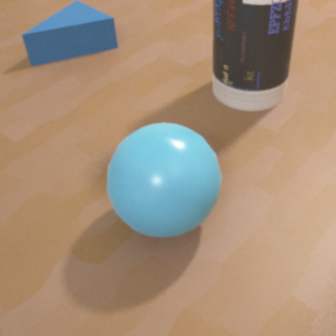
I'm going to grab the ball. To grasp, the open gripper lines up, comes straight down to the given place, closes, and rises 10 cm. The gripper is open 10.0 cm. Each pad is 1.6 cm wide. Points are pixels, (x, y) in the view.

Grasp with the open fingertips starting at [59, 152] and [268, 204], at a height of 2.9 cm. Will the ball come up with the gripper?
Yes.
